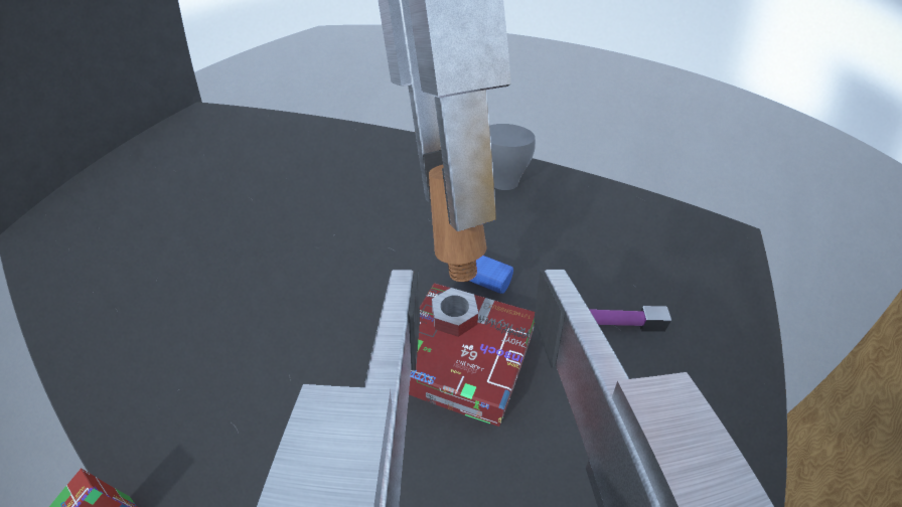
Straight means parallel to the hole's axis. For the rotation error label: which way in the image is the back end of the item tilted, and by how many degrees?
Left, 6°
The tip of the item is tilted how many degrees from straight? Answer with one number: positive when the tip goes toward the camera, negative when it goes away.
+9°
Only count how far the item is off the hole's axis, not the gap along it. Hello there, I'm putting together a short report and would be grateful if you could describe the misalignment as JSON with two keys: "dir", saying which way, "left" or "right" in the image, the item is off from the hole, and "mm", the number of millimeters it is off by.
{"dir": "right", "mm": 4.6}
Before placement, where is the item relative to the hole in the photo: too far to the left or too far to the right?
It's too far to the right.
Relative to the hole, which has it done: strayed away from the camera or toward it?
away
